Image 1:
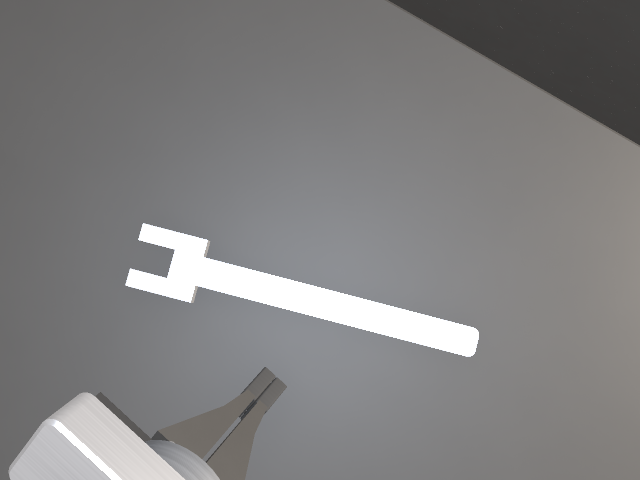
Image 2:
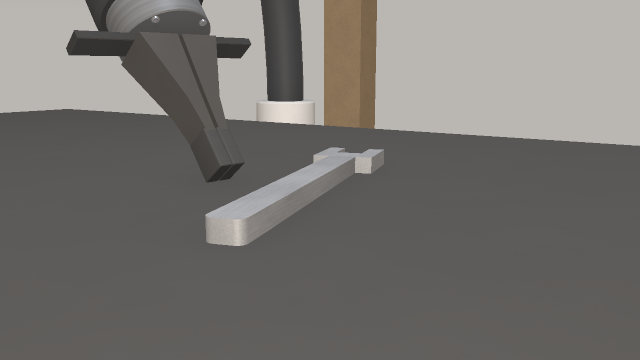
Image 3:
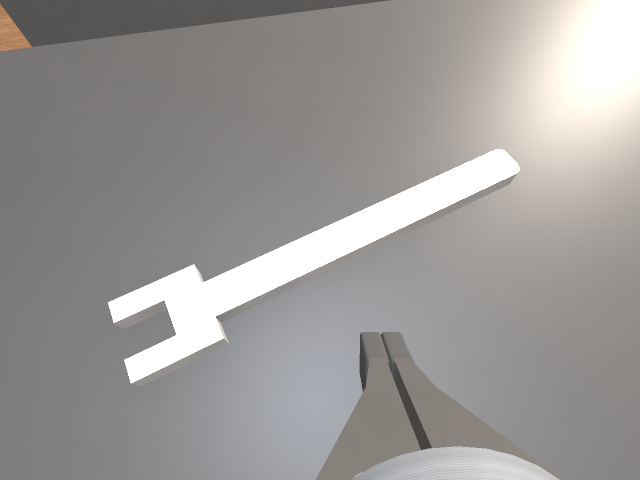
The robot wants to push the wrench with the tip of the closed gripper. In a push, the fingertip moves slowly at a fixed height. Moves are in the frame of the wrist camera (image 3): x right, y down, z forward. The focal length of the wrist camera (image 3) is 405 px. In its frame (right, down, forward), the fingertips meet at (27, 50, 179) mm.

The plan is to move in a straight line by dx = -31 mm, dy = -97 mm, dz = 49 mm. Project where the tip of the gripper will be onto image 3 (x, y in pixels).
(312, 156)

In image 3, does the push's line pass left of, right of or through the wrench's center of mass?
Right of it

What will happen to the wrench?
It slides, and turns counterclockwise by about 30° (seen from above).
